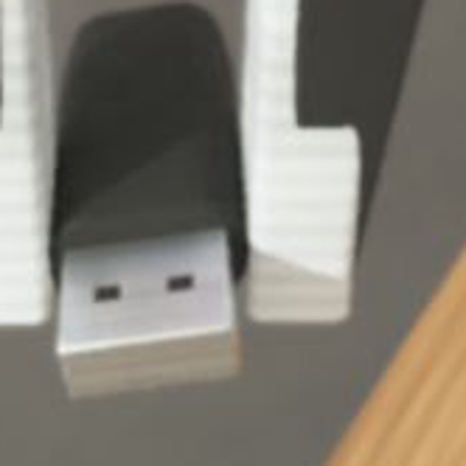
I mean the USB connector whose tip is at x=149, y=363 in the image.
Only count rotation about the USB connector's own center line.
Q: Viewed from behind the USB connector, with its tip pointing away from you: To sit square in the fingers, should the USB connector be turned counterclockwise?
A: yes
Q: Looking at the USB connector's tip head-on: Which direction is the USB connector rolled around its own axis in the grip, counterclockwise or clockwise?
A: counterclockwise
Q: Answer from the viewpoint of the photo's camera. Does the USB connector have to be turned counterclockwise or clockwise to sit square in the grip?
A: clockwise
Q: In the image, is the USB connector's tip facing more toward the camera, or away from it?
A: toward
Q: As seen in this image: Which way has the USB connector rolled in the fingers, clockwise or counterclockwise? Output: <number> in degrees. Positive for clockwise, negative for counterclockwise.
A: -9
